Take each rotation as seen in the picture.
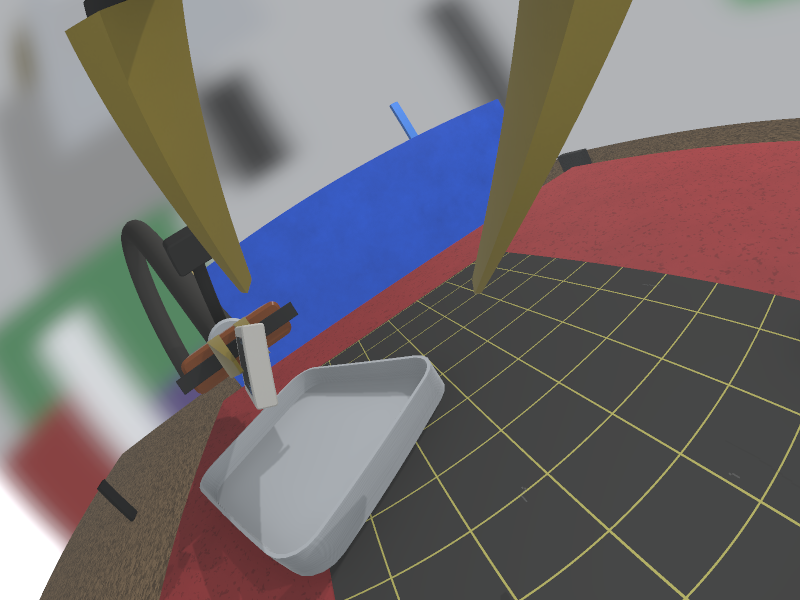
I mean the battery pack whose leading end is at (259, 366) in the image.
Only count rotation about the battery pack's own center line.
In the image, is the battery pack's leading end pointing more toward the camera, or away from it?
toward

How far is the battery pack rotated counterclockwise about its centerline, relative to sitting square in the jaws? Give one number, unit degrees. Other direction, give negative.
-25
